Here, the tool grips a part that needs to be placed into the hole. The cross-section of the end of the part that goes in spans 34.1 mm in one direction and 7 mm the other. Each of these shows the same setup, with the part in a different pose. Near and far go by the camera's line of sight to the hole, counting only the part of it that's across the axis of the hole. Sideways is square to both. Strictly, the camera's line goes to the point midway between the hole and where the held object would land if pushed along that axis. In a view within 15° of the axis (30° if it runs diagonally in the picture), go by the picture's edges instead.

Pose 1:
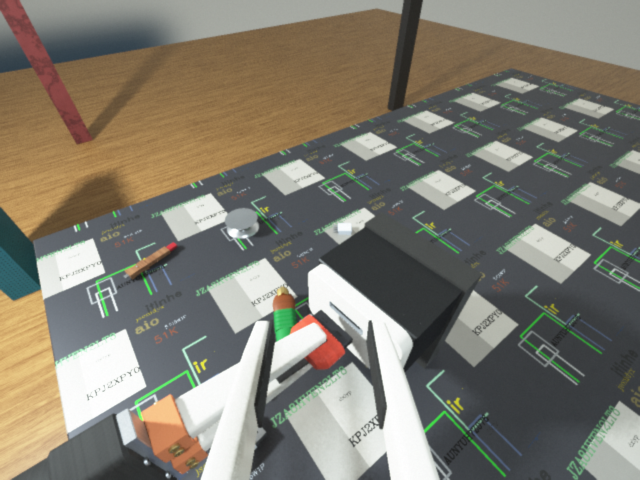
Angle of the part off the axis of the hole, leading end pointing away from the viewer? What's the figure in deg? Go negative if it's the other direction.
0
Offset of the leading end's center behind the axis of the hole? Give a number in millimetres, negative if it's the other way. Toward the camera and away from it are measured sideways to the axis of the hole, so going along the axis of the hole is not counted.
0.0
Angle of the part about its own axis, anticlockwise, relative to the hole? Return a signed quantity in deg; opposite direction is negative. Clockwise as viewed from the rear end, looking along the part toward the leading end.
0
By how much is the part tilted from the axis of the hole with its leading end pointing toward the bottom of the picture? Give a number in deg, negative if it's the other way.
0
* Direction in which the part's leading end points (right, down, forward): [0.74, -0.48, 0.47]

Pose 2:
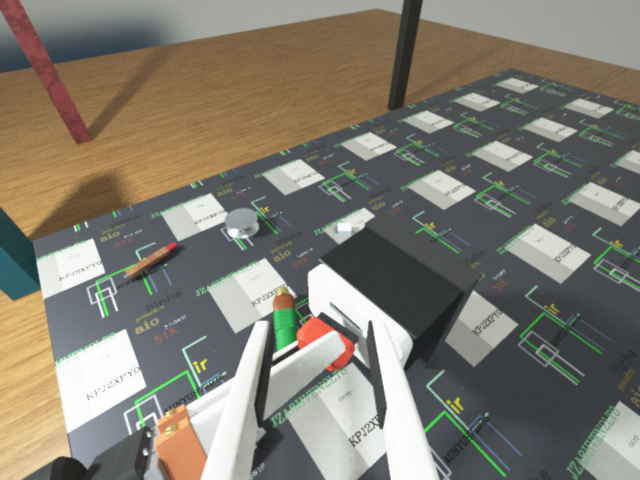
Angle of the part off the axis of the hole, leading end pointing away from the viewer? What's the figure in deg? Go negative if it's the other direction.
+19
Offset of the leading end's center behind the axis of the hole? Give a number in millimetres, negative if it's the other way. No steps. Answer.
-0.6
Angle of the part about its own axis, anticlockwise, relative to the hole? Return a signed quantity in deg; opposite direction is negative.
-5
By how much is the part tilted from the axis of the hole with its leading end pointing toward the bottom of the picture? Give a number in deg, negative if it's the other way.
-8
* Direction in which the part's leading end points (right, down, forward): [0.54, -0.40, 0.74]

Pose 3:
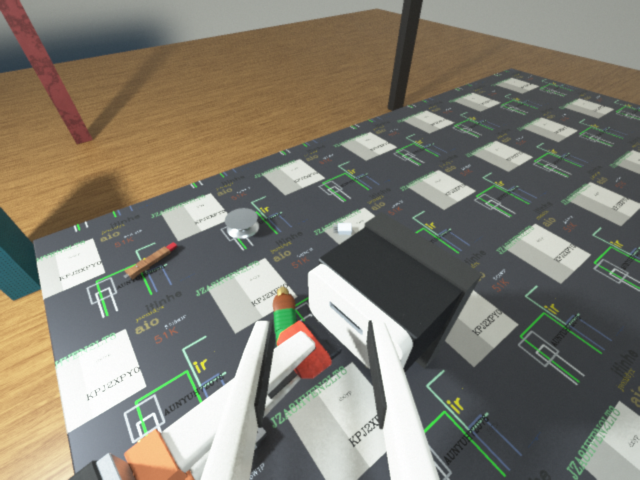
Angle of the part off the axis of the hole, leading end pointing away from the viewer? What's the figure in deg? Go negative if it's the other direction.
-2
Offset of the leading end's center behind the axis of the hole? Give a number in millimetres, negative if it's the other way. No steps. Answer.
-2.5
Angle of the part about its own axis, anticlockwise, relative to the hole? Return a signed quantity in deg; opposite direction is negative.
0
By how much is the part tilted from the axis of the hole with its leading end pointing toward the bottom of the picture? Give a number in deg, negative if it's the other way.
+5
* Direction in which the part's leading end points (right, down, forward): [0.80, -0.43, 0.42]

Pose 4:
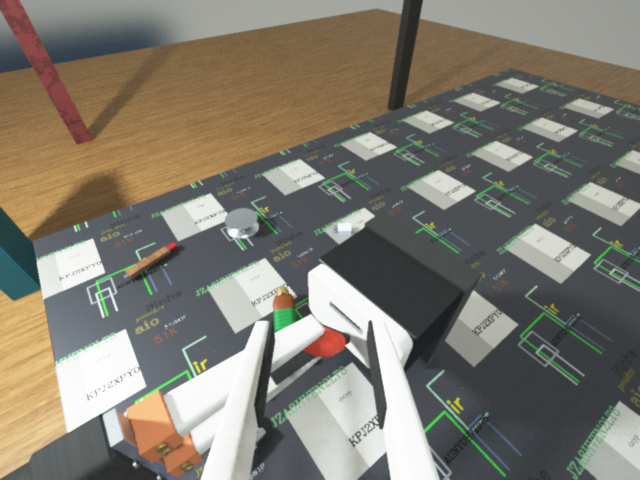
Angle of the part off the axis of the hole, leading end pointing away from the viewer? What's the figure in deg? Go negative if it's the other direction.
+33
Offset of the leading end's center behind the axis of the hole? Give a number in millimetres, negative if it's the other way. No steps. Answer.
+2.8
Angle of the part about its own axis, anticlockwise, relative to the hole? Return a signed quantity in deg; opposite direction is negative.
+22
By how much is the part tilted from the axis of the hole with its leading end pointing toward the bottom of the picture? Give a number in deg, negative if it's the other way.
+11
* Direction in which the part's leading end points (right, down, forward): [0.60, 0.00, 0.80]
